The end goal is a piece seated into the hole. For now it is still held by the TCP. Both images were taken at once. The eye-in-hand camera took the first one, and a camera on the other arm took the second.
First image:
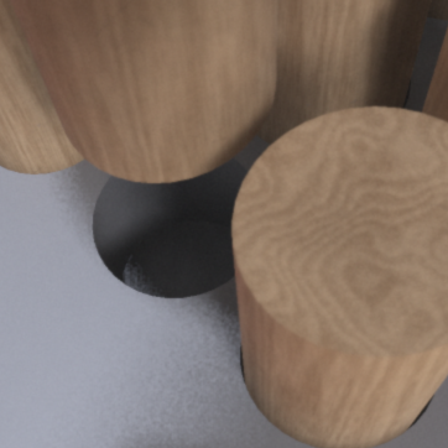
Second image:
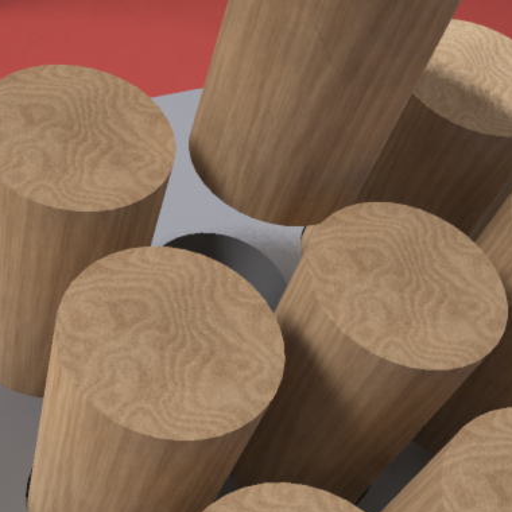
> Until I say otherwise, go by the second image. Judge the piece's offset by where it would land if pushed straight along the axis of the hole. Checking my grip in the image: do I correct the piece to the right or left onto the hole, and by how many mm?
Left, 0.7 mm
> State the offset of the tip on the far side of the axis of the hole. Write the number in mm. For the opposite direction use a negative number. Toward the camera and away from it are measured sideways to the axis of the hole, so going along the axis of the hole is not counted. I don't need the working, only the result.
-2.1
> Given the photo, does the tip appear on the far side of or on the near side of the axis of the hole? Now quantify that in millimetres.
near side, 2.1 mm
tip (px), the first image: (163,86)
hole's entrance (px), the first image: (176,218)
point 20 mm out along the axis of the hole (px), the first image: (164,162)
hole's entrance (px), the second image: (218,290)
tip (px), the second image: (275,158)
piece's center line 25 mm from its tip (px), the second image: (327,30)
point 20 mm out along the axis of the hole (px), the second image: (244,224)
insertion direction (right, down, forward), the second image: [-0.18, 0.52, 0.83]
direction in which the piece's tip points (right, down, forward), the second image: [-0.18, 0.52, 0.83]
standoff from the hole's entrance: 39.1 mm
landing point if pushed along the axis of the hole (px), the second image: (218,299)
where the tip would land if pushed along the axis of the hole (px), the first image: (188,213)
